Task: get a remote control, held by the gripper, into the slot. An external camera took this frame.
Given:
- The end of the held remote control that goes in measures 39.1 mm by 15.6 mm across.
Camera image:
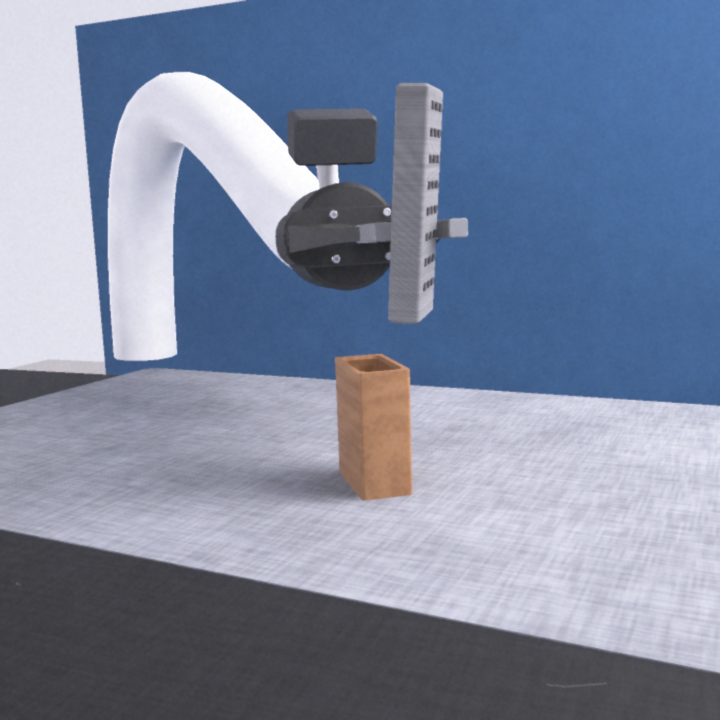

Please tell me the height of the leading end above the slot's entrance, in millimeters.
23.0
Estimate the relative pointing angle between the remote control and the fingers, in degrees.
96.8
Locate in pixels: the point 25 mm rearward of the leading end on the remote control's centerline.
(413, 266)
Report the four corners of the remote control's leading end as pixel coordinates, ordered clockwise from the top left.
(390, 322), (406, 309), (430, 311), (416, 324)
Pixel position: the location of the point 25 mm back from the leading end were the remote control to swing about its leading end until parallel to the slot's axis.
(410, 266)
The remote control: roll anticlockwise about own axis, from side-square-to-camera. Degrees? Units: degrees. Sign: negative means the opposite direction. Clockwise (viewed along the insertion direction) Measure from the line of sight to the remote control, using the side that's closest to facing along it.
-11.3
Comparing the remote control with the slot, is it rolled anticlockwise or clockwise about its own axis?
clockwise
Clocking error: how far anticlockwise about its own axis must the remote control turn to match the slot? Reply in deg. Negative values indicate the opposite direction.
30.2
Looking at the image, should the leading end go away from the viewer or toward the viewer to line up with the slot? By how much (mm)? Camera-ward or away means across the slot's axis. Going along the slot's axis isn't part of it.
Can't tell exactly from this view: probably between 4.0 mm toward and 8.0 mm away. A closer look or another angle would help.
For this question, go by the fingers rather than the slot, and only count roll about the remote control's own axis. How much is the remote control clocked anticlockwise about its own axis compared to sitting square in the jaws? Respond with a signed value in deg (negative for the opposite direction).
-30.4
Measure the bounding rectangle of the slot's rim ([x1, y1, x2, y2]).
[343, 355, 400, 371]
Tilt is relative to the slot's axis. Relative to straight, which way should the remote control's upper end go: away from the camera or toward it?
Its upper end should go away from the camera.
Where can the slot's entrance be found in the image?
(370, 363)
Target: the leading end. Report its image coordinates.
(411, 316)
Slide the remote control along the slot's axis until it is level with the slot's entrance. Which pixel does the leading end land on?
(412, 361)
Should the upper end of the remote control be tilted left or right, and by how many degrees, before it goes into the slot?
Left, 3.4 degrees
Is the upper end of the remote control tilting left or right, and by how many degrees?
Right, 3.4 degrees
